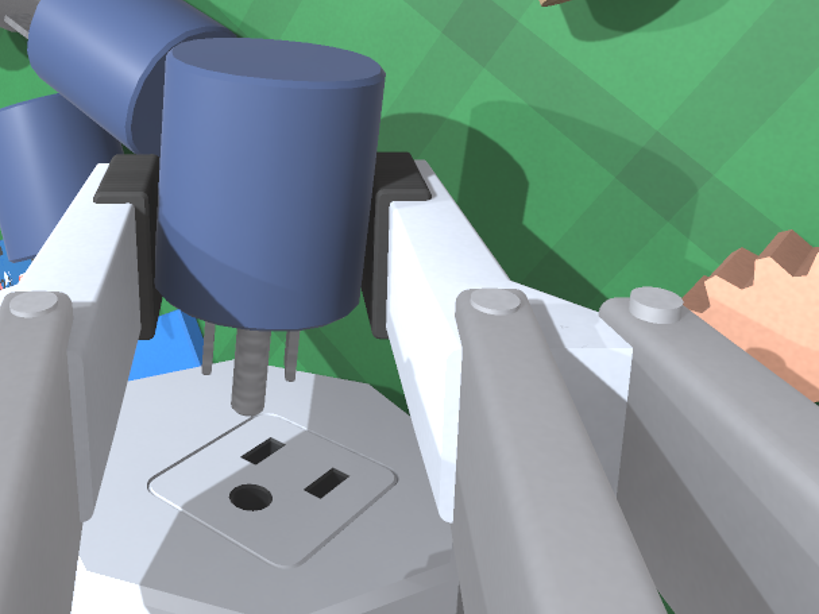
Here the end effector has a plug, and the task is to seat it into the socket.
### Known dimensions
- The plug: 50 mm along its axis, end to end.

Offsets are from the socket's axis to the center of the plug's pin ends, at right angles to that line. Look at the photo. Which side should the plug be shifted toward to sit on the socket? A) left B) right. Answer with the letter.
B
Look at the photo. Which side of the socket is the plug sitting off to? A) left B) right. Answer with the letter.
A
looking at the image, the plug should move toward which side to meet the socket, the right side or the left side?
the right side
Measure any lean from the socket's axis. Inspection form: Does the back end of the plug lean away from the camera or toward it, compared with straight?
The back end leans 3° toward the camera.
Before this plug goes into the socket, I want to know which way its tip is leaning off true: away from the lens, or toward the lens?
Away from the lens
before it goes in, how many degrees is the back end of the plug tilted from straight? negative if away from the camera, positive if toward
+3°
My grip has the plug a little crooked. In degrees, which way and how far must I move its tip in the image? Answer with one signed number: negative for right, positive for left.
-2°
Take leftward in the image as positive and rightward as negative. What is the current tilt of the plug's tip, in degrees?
2°
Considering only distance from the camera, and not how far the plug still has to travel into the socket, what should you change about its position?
Move it farther from the camera
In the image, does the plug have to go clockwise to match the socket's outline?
Yes.
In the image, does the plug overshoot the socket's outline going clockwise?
No.
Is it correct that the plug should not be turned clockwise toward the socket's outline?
No
